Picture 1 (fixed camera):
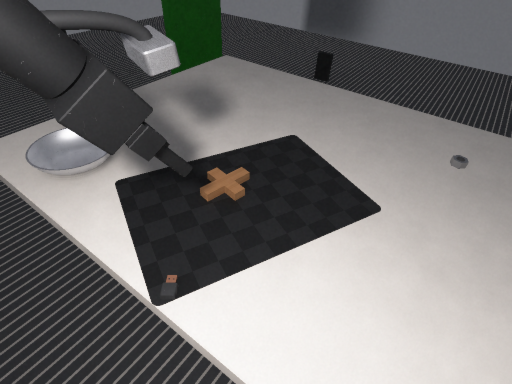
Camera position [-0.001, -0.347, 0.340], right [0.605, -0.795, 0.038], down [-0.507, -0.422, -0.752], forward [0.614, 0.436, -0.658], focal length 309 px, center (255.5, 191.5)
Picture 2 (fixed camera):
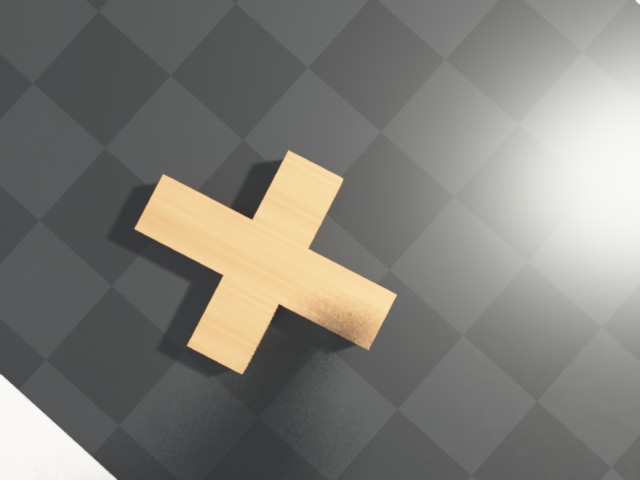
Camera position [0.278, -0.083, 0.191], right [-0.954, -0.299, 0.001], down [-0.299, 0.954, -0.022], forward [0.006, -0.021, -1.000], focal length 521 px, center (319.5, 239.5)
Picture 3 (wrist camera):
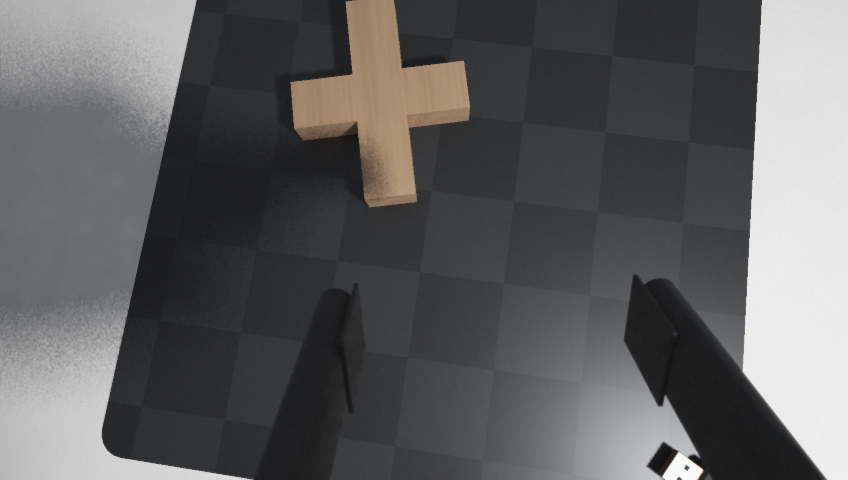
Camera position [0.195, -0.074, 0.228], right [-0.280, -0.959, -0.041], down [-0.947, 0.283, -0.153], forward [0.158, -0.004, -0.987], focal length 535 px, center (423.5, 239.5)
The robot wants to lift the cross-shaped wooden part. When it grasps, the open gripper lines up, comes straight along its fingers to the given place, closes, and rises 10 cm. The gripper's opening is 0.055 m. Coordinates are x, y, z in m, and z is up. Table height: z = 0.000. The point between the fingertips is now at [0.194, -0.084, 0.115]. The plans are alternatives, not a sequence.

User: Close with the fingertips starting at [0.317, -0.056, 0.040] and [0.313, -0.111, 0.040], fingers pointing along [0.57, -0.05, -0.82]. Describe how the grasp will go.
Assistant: The fingers miss it, and close on air.

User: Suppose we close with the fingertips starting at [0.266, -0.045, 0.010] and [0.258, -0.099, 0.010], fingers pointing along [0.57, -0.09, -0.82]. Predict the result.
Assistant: It's held firmly, and lifts cleanly.

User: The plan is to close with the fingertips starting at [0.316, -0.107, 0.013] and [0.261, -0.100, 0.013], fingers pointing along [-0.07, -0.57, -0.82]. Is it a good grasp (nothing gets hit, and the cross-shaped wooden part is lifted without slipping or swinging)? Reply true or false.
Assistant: true

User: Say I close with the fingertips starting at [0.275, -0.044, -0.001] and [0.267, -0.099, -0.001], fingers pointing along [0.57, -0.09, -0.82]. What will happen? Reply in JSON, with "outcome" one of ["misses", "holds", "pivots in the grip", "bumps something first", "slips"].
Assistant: {"outcome": "bumps something first"}

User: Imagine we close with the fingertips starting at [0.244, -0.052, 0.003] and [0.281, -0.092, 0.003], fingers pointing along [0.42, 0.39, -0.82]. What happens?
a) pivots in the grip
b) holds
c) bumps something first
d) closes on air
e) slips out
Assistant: c

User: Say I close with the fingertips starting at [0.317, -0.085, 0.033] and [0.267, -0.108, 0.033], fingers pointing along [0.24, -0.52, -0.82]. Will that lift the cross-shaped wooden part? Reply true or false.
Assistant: false

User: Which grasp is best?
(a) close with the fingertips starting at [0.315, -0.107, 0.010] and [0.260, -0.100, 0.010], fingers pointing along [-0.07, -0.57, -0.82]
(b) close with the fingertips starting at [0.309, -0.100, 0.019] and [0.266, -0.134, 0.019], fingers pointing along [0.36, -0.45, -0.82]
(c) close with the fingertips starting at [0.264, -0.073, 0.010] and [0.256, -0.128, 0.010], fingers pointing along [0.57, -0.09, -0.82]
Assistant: (a)

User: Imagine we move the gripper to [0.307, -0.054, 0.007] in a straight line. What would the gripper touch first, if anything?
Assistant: The cross-shaped wooden part

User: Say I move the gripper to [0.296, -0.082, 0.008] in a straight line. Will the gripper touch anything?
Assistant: Yes
